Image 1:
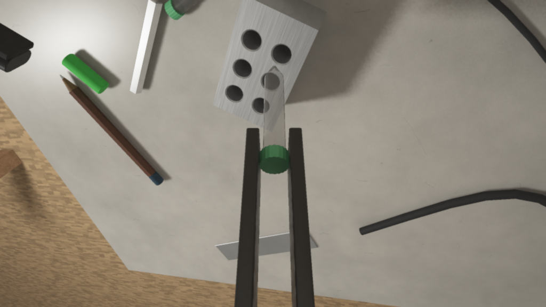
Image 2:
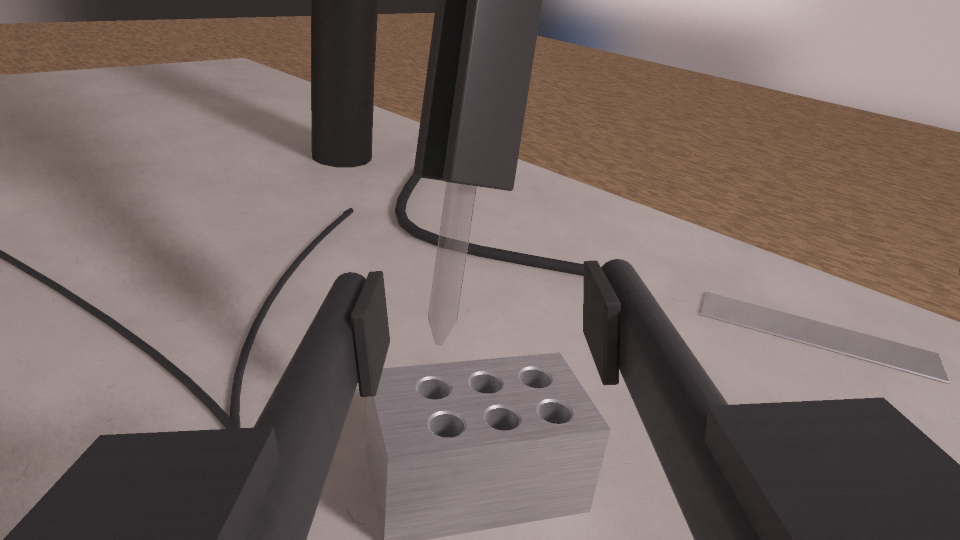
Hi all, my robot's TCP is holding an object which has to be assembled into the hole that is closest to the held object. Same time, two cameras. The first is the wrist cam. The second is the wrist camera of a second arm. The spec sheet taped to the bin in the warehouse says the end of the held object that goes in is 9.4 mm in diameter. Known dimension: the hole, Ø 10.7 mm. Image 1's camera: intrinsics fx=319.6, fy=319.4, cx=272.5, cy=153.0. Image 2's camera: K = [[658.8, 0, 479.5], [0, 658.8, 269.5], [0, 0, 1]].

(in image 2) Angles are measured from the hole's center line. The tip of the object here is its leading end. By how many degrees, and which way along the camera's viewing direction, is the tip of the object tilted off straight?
20° toward the camera
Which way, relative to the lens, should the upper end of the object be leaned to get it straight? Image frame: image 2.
Toward the lens
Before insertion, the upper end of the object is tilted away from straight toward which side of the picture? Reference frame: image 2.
Right
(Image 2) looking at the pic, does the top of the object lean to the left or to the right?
right
